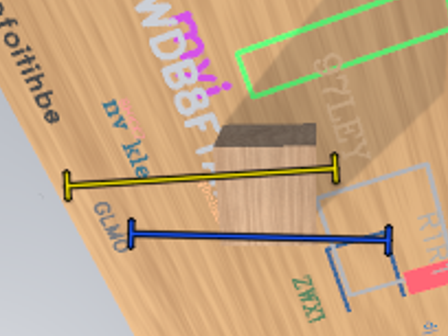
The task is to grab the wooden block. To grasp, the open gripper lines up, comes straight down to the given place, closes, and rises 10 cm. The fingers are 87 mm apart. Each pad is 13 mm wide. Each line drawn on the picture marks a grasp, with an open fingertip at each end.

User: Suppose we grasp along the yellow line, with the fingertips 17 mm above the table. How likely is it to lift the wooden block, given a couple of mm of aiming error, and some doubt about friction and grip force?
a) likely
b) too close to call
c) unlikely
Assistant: a
